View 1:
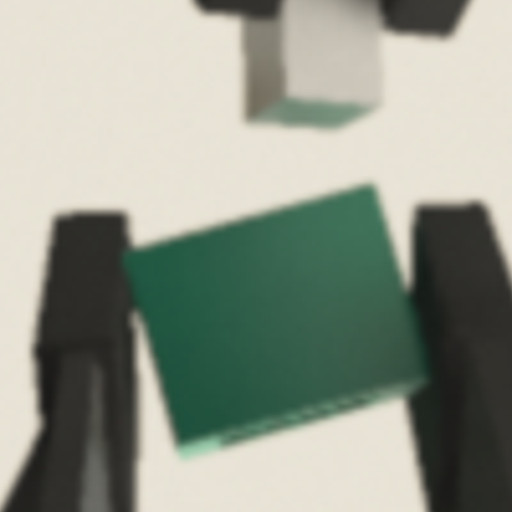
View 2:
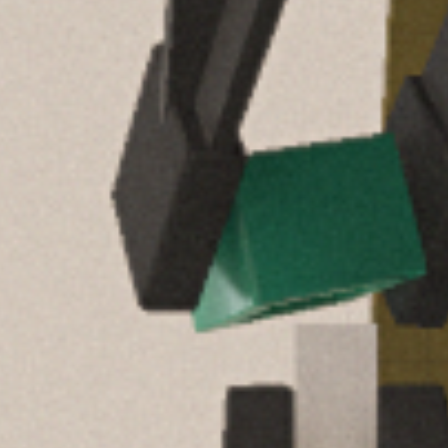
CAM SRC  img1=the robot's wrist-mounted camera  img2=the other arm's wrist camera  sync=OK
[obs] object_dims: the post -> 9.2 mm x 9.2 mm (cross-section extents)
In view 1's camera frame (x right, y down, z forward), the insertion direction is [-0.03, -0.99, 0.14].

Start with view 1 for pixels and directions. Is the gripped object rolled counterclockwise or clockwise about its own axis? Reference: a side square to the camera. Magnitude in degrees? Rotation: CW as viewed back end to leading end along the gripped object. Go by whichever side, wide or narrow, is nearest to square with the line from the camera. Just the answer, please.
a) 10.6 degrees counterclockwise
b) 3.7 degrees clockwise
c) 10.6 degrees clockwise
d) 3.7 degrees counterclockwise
b
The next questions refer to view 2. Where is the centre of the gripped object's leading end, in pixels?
x=308, y=303
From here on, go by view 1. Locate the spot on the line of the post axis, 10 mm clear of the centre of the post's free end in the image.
x=317, y=228
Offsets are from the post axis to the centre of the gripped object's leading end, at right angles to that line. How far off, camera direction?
20.7 mm too far from the camera.
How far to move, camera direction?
20.7 mm toward the camera.
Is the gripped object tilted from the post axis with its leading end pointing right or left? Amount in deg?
14.0 degrees left
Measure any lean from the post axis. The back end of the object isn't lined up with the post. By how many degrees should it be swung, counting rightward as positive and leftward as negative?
-14.0°
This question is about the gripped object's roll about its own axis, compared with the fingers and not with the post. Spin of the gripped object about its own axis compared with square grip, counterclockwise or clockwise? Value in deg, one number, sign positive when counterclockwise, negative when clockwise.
0.0
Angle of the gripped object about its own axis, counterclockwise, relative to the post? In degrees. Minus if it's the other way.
+21.9
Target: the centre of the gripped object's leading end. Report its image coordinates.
x=247, y=238
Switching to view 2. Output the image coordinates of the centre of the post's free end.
x=334, y=330
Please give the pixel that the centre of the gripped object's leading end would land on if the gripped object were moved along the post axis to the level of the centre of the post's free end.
x=308, y=356
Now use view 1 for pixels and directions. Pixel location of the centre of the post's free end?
x=313, y=115
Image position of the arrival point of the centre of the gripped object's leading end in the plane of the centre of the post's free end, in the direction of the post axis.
x=245, y=170
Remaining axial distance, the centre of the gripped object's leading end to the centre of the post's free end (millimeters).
6.9 mm
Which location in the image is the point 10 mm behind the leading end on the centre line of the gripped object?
x=275, y=335
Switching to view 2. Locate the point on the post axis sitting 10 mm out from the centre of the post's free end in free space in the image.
x=333, y=245
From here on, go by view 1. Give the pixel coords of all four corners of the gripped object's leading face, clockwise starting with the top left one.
x=119, y=249, x=377, y=179, x=356, y=229, x=134, y=290
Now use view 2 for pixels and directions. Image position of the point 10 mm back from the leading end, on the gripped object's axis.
x=290, y=230
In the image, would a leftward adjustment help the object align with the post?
No
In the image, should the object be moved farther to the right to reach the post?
Yes
